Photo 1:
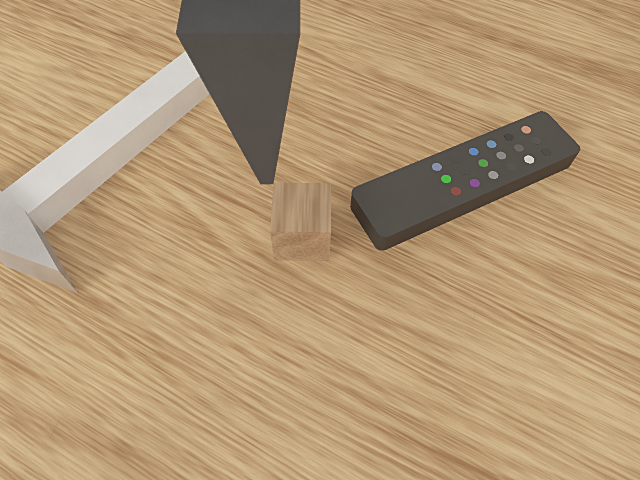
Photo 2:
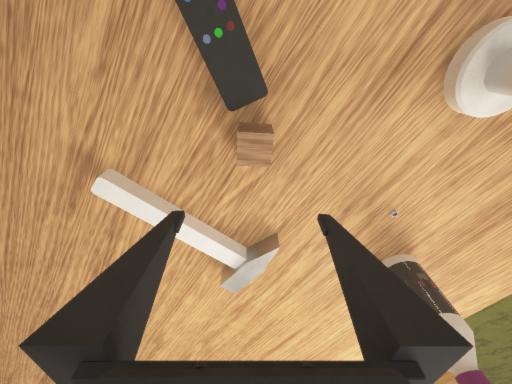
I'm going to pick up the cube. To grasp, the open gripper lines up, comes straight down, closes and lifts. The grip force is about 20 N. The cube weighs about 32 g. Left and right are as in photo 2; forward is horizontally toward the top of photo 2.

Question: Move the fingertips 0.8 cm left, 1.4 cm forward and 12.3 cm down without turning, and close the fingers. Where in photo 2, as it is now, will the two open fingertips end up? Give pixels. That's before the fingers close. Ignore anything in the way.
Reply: [202, 139] and [286, 142]

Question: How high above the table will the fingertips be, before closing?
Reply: 0.9 cm

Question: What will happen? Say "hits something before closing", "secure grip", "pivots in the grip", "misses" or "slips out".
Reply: secure grip

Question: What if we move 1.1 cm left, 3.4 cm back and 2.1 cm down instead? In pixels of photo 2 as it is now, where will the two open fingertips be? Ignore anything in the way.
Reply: [184, 230] and [294, 232]

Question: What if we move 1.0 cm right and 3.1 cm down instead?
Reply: [205, 190] and [319, 193]
